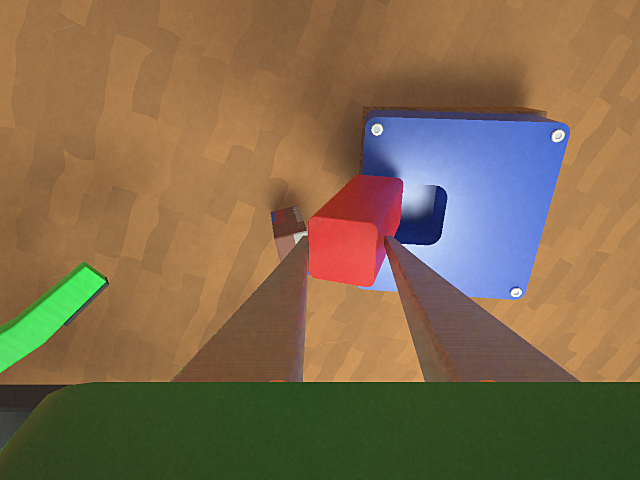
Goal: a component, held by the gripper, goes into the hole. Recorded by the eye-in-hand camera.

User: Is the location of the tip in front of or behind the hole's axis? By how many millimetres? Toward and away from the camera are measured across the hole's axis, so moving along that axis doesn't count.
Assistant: 13.3 mm in front

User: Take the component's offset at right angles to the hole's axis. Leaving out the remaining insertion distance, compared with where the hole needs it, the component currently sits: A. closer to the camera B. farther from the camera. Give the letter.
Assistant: A

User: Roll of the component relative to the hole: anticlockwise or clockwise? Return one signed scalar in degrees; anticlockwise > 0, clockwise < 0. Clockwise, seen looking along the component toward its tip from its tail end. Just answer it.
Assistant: +1.0

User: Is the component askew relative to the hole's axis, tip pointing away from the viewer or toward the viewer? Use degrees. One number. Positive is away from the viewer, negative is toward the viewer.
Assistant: +4.5

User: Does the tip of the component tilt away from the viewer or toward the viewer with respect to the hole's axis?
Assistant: Away

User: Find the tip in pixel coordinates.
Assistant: (376, 200)

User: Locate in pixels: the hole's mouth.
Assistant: (411, 215)

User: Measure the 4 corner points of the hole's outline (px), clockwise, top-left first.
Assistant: (382, 182), (449, 185), (439, 246), (377, 242)

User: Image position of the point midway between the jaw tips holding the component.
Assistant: (346, 239)

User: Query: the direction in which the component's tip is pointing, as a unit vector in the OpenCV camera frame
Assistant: [0.32, -0.38, 0.87]

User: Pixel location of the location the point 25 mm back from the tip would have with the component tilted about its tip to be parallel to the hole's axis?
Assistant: (378, 219)

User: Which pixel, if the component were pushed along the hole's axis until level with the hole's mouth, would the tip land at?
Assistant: (376, 197)
